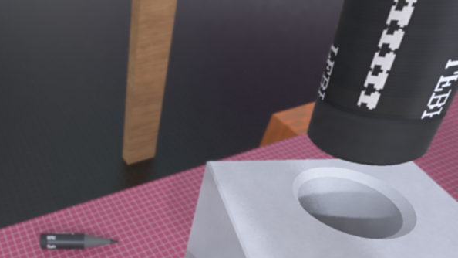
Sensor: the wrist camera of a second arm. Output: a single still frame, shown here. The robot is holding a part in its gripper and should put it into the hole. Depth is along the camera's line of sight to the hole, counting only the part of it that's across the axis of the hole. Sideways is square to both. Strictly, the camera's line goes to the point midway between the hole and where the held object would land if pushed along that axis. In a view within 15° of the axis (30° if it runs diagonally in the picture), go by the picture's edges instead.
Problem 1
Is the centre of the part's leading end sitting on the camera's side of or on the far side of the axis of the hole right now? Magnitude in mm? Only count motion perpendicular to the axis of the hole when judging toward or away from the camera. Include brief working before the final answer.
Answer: Leading end at [361, 142], hole at [351, 199]
Gap along the axis ≈ 14.6 mm
Pushed straight in, it lands at [328, 202]
Its miss has a component of 11.1 px towards the camera
Scale that way ≈ 2.75 px/mm
Offset = 11.1 / 2.75 = 4.0 mm
Answer: camera's side, 4.0 mm

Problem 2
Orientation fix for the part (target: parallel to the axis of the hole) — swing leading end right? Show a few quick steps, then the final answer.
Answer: Leading end at [361, 142]
20 mm back along its center line: [408, 23]
If it were straight, that would be at [426, 25]
The difference has a component of 17.9 px left
At about 7.98 px/mm, that's 17.9 / 7.98 = 2.2 mm
Its tail end leans asin(2.2 / 20) = 6° that way, so its leading end points right
Answer: no
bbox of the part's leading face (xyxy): [311, 123, 417, 165]
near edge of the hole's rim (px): [337, 224]
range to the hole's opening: 9.7 cm
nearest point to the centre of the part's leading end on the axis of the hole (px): [387, 139]
